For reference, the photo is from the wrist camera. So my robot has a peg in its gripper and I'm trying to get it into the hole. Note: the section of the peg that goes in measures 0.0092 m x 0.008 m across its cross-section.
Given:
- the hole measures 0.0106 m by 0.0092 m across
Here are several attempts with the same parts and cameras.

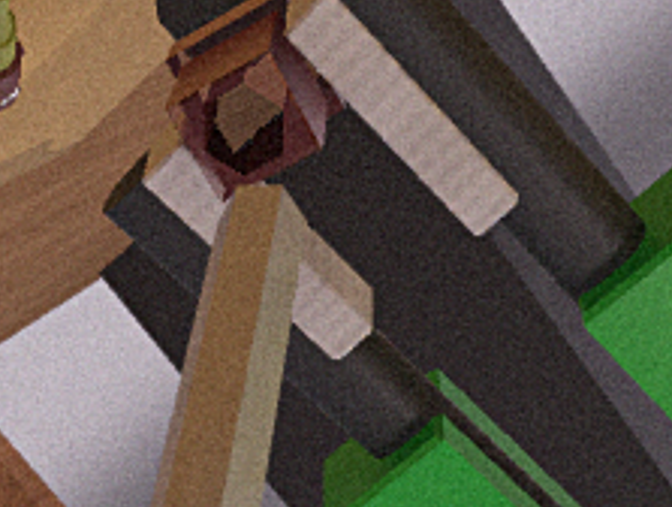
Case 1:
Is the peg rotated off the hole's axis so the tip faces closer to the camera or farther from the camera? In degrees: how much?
9° closer
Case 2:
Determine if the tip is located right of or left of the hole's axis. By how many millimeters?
4.2 mm right
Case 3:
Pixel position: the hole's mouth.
(243, 130)

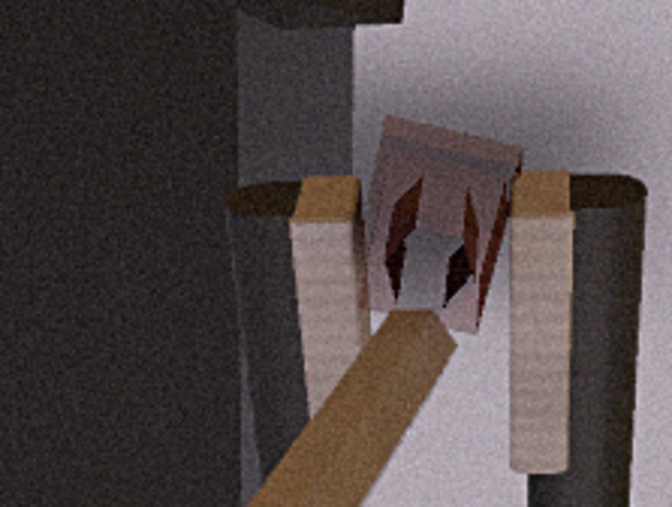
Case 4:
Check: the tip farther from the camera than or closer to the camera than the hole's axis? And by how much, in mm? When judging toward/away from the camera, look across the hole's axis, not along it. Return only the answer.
3.3 mm farther
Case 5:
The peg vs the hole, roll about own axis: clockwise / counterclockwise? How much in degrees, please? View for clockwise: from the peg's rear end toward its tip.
19° counterclockwise
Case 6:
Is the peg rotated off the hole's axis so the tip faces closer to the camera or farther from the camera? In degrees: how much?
2° farther
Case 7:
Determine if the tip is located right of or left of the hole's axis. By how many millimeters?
0.3 mm left
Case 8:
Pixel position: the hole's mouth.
(429, 271)

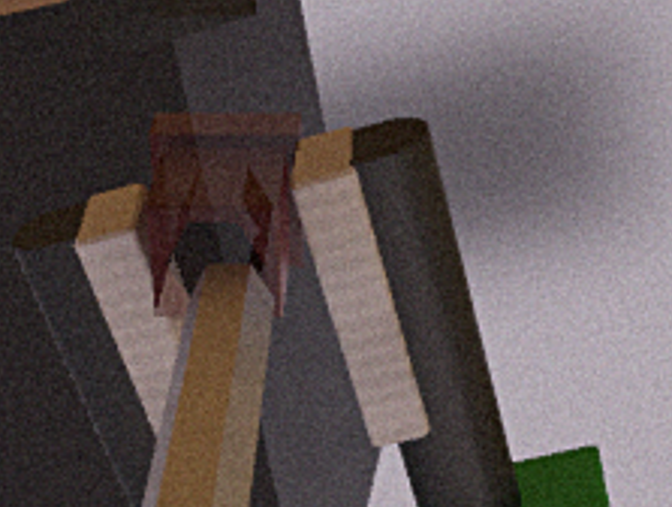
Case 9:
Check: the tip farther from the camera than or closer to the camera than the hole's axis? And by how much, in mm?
2.3 mm farther
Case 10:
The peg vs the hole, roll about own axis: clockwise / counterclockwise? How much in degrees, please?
1° counterclockwise
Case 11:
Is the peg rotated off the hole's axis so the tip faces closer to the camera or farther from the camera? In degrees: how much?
0°
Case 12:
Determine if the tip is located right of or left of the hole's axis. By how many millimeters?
2.4 mm right
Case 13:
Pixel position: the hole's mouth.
(215, 264)

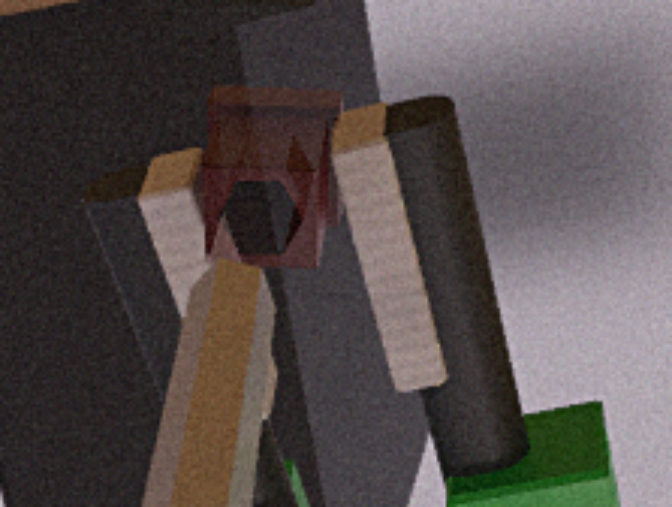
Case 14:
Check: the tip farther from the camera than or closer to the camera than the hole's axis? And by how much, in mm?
2.5 mm closer
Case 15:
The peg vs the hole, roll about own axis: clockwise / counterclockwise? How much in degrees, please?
13° clockwise
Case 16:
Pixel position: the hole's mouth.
(260, 218)
